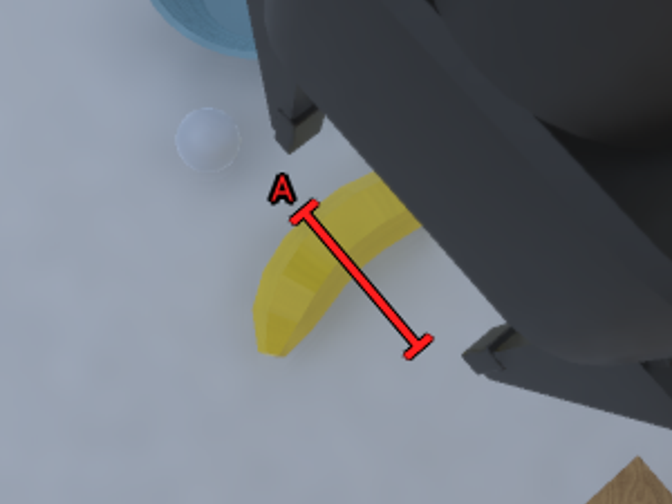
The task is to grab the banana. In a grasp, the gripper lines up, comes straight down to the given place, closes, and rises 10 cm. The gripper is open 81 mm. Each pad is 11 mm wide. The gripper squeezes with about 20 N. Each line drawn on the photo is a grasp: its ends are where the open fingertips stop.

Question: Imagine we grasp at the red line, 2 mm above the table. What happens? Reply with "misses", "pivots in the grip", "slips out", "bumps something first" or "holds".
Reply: holds
